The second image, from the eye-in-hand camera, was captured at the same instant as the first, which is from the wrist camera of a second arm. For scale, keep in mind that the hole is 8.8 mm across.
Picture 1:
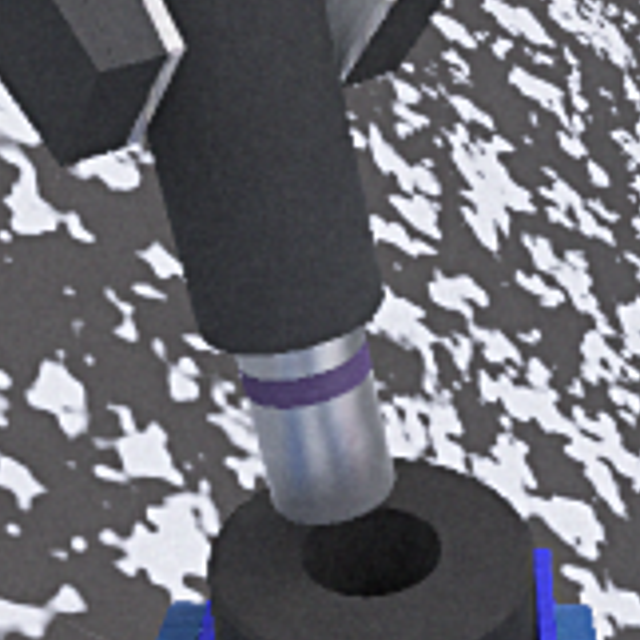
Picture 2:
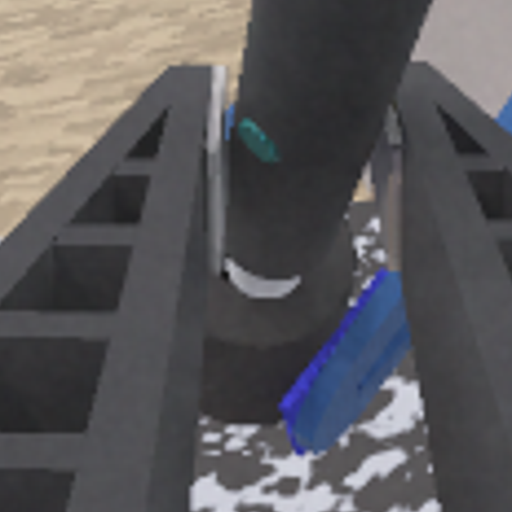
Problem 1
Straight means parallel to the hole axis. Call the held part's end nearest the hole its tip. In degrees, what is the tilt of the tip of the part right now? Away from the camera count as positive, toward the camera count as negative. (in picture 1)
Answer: -7°

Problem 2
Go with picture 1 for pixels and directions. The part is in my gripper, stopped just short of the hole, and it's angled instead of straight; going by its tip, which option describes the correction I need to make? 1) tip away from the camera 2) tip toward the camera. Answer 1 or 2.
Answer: 1

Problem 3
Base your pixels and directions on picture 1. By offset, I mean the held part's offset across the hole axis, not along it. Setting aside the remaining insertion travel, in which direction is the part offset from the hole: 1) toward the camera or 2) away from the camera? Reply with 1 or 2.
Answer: 2

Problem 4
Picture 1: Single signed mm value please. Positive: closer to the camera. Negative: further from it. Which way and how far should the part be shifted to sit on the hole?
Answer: 1.9

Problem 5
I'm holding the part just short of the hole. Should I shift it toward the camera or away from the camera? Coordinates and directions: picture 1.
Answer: I should shift it toward the camera.

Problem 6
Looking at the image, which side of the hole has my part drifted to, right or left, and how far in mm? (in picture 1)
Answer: Left, 2.0 mm

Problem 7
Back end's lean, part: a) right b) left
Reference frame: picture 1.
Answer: b

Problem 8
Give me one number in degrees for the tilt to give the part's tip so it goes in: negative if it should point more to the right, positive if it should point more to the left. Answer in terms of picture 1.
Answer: +8°

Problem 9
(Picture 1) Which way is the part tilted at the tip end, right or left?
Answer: Right
